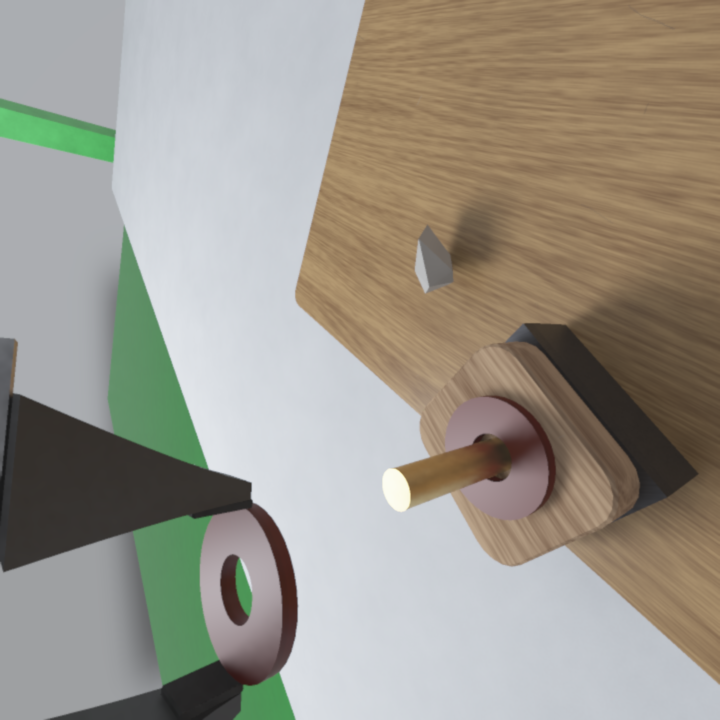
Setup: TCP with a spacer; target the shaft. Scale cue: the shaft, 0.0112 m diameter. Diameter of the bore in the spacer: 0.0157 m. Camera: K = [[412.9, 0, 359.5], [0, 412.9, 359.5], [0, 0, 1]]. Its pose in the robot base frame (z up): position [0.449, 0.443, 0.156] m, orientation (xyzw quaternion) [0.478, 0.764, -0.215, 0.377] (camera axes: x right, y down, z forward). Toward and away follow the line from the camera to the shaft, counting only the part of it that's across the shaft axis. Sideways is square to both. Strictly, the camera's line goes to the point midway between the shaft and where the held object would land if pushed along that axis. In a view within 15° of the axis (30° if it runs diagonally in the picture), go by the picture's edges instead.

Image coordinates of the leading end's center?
(251, 583)
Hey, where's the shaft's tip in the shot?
(395, 489)
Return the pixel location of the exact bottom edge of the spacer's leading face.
(267, 677)
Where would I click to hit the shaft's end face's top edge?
(388, 469)
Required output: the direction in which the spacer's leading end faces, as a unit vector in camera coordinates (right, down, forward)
[0.71, 0.08, 0.70]
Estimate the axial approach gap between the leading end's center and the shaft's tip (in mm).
36
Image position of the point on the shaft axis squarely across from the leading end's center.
(268, 533)
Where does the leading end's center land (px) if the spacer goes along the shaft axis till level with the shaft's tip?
(368, 536)
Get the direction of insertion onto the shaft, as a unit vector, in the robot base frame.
[-0.07, 0.03, -1.00]
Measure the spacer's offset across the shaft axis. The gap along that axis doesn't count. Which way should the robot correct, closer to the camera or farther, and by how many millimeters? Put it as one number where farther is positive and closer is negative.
-21 mm
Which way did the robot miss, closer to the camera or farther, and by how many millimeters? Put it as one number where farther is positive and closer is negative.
+21 mm
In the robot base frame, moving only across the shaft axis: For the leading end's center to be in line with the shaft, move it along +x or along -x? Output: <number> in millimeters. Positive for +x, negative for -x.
-22
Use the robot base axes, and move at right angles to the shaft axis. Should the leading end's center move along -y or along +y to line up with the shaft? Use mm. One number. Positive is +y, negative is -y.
+5
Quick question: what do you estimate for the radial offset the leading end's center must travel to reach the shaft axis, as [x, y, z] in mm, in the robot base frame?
[-22.3, 4.6, 1.8]
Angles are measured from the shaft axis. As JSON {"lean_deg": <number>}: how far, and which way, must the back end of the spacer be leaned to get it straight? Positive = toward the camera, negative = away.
{"lean_deg": -13}
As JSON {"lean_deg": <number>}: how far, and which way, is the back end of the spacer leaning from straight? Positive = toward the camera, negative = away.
{"lean_deg": 13}
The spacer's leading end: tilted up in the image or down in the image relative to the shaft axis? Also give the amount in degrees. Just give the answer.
3 deg down
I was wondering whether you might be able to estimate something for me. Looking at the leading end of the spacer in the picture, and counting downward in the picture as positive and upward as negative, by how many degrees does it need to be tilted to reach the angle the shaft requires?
-3°
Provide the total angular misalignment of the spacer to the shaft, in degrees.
13
